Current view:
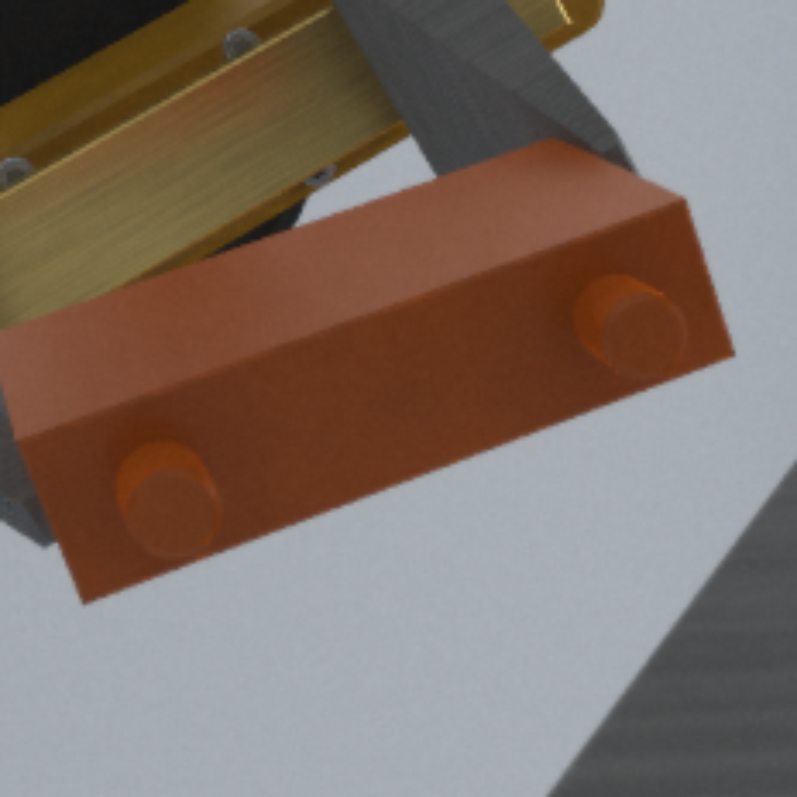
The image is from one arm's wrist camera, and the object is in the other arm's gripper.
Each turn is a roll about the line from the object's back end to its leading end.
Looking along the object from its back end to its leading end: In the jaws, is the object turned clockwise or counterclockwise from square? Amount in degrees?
Counterclockwise, 11.3°
